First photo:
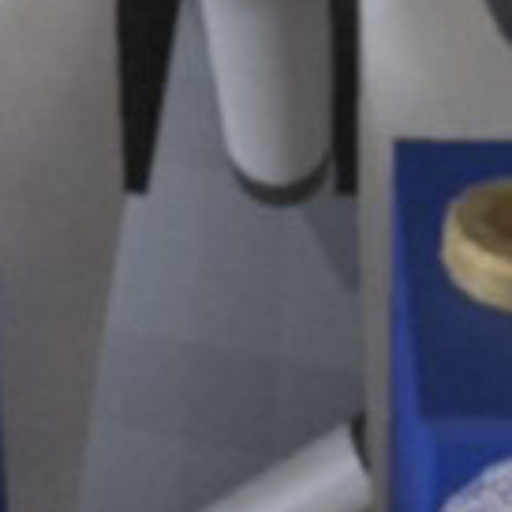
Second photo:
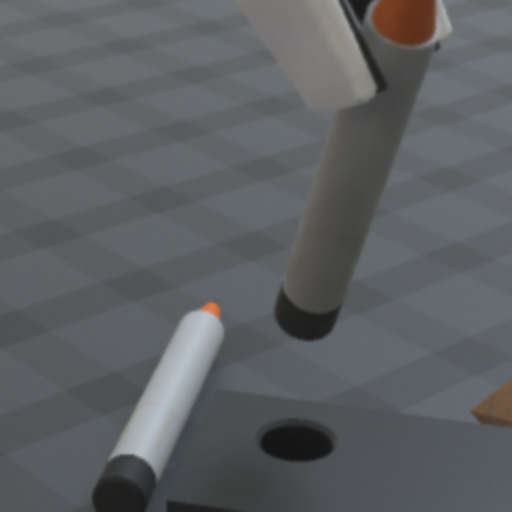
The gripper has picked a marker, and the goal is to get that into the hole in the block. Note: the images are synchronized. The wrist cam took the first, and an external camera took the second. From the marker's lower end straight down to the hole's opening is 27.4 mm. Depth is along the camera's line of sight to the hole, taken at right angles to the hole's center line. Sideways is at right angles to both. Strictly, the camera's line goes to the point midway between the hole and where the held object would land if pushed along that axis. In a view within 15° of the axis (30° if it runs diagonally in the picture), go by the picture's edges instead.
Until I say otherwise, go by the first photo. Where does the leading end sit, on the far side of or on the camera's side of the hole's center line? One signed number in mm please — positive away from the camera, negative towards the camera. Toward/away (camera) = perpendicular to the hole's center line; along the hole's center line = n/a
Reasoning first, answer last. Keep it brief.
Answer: The first photo: leading end at (280, 159), hole at (365, 110)
The second photo: leading end at (304, 316), hole at (296, 439)
Let g be the gap along the axis, d the offset away from the first photo's camera, and s the offset downward in the first photo
s ≈ 2.1 mm
In the first photo it looks 14.2 mm out along the axis: 0.27 g + 0.96 d - 0.02 s = 14.2
In the second photo it looks 27.4 mm out along the axis: 0.86 g + 0.48 d + 0.16 s = 27.4
Solving: g = 27.5 mm, d = 7.1 mm
Answer: 7.1
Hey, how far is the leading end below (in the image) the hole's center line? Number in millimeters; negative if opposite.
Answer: 2.1
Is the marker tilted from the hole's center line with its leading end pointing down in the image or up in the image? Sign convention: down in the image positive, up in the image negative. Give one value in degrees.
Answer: 17
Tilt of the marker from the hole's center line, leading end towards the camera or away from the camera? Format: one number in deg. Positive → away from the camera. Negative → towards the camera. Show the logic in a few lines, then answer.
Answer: Leading end at (280, 159)
50 mm back along its center line: (268, 24)
If it were straight, that would be at (148, 214)
The difference has a component of 156.9 px towards the camera
At about 8.06 px/mm, that's 156.9 / 8.06 = 19.5 mm
Its tail end leans asin(19.5 / 50) = 23° that way, so its leading end points away from the camera
Answer: 23
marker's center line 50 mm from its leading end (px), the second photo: (350, 180)
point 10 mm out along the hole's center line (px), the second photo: (298, 400)
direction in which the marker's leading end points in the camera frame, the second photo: [-0.19, 0.70, 0.69]
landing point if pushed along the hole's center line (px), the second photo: (298, 423)
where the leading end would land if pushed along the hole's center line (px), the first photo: (331, 138)
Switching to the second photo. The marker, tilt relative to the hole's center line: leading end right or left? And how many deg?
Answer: left, 9 degrees
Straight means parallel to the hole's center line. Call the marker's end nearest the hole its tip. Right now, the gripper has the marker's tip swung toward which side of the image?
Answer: Left
